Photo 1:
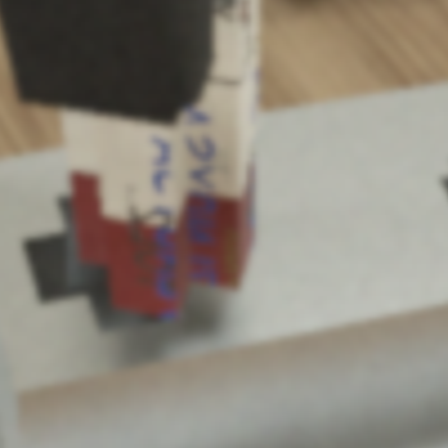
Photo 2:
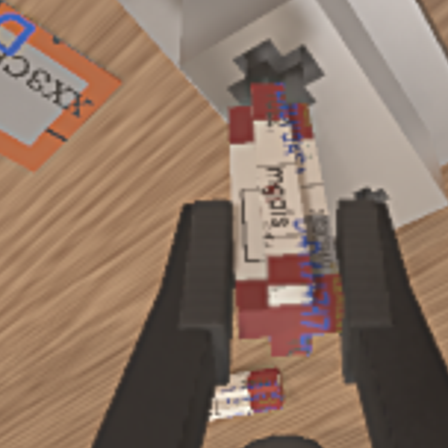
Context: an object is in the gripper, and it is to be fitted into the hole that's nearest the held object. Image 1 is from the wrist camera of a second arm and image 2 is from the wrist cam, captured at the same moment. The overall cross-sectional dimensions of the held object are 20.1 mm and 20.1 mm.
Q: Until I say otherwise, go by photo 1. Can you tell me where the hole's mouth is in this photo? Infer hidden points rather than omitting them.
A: [117, 254]

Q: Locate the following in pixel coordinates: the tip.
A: [167, 251]

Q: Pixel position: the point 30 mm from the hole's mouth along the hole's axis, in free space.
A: [123, 85]

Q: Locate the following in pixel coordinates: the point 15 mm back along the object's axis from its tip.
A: [162, 164]

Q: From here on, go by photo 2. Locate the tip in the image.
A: [268, 118]

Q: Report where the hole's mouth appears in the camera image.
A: [275, 81]

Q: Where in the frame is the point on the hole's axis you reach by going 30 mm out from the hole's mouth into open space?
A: [282, 162]

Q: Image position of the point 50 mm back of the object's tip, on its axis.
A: [283, 255]

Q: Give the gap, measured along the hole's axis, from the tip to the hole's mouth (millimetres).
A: 6 mm

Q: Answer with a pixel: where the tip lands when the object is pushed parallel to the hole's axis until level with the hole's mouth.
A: [267, 104]

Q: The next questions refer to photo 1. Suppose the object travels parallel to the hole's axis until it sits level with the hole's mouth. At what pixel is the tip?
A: [164, 281]

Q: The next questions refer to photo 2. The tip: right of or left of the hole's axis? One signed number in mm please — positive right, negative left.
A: -3

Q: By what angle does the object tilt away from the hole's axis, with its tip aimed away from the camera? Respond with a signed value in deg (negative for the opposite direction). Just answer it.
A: 5

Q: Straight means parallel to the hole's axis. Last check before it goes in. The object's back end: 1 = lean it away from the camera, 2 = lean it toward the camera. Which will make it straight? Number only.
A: 1

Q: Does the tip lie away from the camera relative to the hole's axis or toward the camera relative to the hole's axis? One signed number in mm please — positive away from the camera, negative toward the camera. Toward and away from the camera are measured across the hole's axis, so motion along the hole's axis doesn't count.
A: 7

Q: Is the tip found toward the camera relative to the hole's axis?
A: no

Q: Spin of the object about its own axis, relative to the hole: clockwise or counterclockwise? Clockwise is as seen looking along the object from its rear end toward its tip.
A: clockwise

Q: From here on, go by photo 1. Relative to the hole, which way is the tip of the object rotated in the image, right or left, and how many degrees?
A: Right, 5 degrees

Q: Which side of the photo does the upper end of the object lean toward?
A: The left.

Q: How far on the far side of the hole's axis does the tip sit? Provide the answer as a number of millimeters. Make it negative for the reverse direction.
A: -4

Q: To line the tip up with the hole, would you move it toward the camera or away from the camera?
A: away
